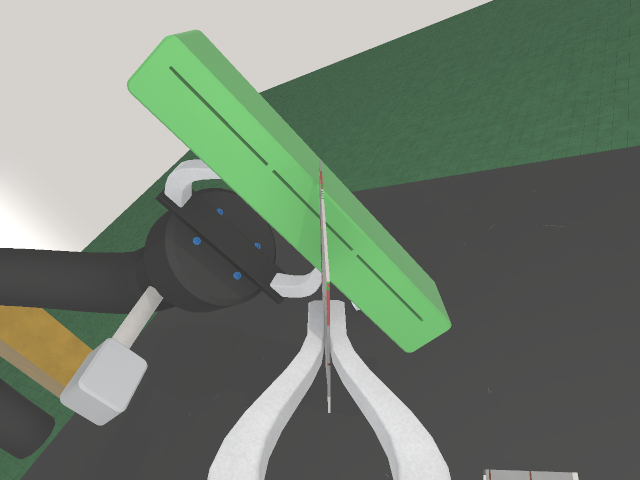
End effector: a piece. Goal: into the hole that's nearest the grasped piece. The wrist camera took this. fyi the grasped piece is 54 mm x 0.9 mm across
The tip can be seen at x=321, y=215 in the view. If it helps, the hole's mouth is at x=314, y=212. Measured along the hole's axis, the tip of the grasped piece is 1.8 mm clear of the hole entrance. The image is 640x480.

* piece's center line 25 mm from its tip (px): x=322, y=244
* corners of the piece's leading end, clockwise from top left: x=319, y=163, x=321, y=163, x=322, y=261, x=320, y=261
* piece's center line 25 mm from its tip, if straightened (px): x=320, y=241
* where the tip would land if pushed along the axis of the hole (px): x=321, y=213

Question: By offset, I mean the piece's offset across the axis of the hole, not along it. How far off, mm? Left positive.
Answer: -3.0 mm

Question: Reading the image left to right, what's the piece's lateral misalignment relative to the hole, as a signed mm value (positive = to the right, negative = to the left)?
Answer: +3.0 mm

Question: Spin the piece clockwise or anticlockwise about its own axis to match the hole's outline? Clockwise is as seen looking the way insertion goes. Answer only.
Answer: anticlockwise

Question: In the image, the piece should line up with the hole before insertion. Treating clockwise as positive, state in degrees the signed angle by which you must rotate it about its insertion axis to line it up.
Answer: -41°

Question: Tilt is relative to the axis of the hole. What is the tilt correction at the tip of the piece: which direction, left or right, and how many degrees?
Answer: Right, 2°

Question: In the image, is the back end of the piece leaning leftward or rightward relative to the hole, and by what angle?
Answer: Rightward, 2°

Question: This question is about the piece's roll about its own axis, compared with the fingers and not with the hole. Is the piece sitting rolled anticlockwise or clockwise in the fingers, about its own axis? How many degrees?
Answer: 0°

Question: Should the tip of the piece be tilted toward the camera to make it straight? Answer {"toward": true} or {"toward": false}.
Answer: {"toward": false}

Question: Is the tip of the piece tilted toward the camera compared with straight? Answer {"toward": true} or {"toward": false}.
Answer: {"toward": true}
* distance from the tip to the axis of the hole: 3.1 mm
